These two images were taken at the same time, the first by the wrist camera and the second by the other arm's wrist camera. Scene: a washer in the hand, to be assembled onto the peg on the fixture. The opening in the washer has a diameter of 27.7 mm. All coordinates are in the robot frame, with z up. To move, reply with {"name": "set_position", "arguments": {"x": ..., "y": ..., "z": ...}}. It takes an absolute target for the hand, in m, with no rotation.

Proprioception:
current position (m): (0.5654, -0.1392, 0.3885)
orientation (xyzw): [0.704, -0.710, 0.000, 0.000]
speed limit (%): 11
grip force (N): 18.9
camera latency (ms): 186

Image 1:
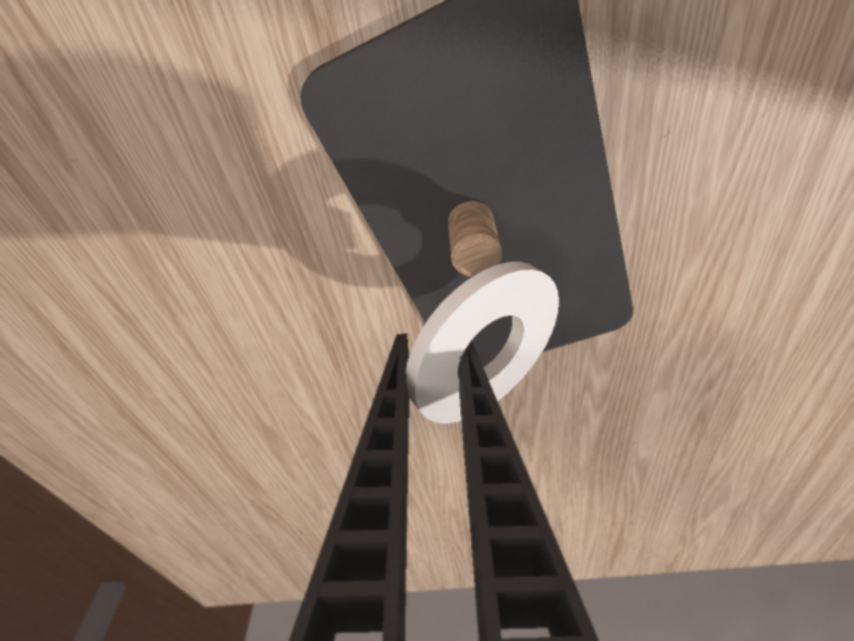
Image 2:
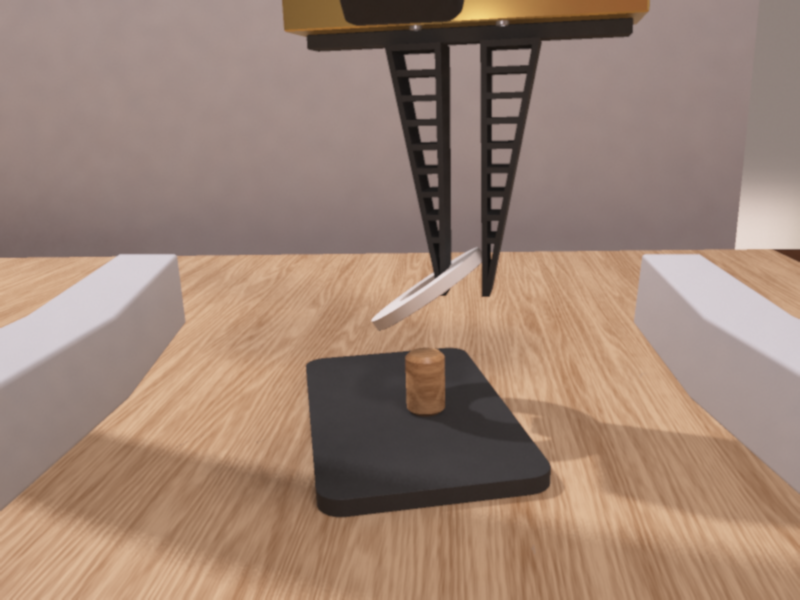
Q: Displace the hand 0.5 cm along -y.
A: {"name": "set_position", "arguments": {"x": 0.5654, "y": -0.1442, "z": 0.3885}}
